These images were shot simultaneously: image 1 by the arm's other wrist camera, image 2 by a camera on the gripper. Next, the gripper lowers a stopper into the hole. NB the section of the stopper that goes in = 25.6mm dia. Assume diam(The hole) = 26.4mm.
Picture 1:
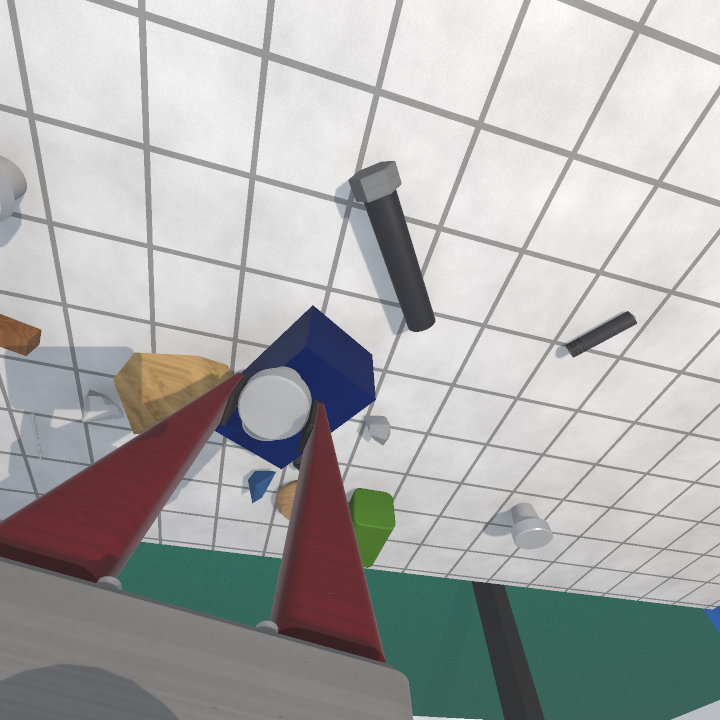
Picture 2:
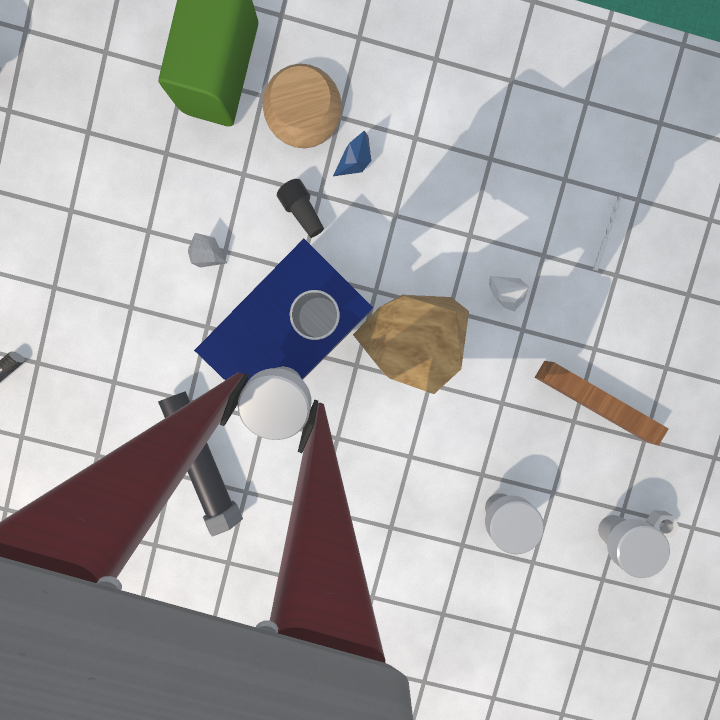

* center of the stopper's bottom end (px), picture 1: [283, 383]
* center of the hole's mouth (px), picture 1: [264, 425]
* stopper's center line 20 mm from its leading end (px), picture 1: [277, 398]
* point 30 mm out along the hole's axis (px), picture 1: [255, 462]
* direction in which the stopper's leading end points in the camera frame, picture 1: [-0.02, -0.33, 0.94]
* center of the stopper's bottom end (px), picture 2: [283, 384]
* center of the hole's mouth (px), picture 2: [314, 314]
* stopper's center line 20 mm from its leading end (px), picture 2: [277, 398]
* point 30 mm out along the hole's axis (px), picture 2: [308, 311]
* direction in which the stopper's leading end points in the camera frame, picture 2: [-0.02, -0.33, 0.94]
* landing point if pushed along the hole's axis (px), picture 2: [285, 382]
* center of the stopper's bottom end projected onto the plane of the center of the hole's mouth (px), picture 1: [285, 377]
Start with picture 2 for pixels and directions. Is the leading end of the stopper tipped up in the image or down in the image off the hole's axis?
up
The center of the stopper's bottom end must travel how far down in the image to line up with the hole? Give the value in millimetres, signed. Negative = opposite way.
-40
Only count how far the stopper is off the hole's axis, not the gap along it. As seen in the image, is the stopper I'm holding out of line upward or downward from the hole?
downward
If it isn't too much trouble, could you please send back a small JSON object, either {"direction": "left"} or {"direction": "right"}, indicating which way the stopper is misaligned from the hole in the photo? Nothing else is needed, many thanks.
{"direction": "left"}
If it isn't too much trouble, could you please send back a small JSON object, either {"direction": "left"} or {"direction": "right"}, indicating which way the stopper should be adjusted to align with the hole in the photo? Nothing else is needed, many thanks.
{"direction": "right"}
